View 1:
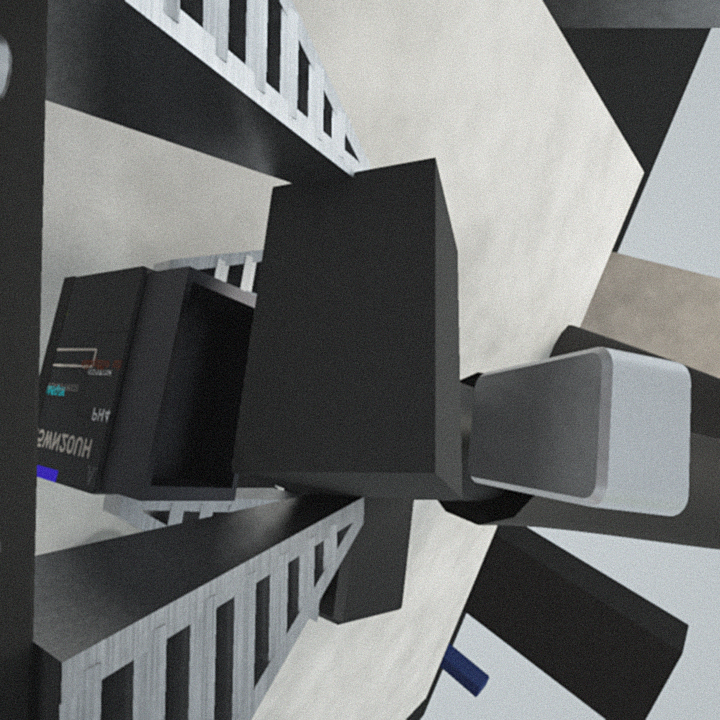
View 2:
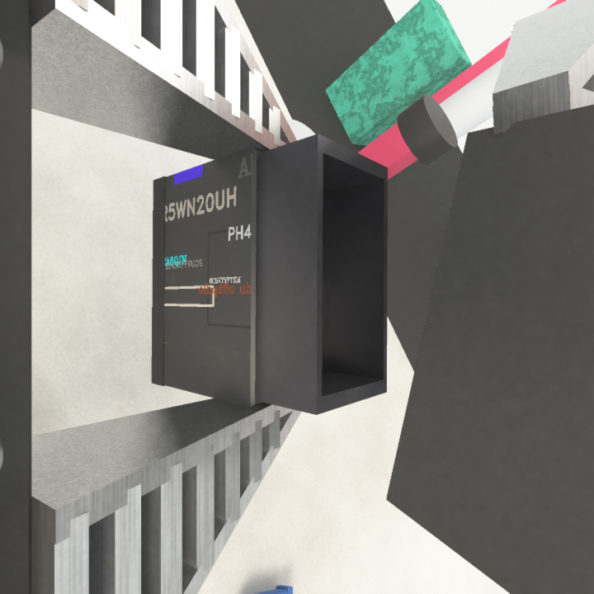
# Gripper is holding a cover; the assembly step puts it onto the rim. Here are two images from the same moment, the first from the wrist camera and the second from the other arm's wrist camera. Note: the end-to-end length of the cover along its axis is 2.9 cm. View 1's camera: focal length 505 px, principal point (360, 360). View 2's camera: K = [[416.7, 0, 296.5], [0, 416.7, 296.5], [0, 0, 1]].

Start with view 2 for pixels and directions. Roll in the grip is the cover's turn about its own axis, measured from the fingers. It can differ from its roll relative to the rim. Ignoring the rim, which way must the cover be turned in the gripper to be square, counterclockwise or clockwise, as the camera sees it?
It must be turned counterclockwise in the gripper.
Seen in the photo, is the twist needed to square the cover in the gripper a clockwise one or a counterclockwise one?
It's a counterclockwise twist.
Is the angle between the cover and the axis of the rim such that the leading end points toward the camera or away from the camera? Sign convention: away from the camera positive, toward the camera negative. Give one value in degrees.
16
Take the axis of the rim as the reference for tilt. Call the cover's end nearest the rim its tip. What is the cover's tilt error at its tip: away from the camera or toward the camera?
The tip is off by 16° away from the camera.
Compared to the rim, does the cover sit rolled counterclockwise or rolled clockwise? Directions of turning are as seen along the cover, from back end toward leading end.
clockwise
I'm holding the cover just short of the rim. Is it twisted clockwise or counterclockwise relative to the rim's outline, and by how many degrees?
Clockwise, 8 degrees.
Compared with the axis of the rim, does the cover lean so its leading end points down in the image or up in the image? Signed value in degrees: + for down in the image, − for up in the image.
-8
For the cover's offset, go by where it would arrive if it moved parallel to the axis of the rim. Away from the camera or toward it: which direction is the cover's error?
Away from the camera.
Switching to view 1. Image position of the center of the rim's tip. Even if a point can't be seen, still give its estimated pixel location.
(213, 389)
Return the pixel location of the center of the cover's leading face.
(289, 346)
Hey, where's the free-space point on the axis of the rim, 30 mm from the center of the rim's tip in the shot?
(327, 397)
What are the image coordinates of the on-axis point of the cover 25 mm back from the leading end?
(425, 335)
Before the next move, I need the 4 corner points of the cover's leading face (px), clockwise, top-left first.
(271, 187), (326, 267), (305, 495), (229, 471)
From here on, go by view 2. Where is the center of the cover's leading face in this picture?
(483, 329)
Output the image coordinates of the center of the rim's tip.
(356, 277)
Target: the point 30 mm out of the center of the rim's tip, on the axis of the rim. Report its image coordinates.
(547, 269)
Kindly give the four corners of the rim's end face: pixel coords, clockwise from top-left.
(317, 133), (387, 167), (386, 392), (316, 415)
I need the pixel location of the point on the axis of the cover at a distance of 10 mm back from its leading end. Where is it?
(553, 345)
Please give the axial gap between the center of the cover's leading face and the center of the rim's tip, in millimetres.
21.2 mm
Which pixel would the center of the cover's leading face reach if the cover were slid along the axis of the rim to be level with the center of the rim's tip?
(362, 324)
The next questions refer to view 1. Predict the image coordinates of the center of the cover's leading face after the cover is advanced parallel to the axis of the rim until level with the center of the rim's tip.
(212, 346)
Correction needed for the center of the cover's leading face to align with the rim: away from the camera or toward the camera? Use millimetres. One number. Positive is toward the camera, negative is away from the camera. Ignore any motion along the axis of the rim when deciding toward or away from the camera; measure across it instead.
-0.6
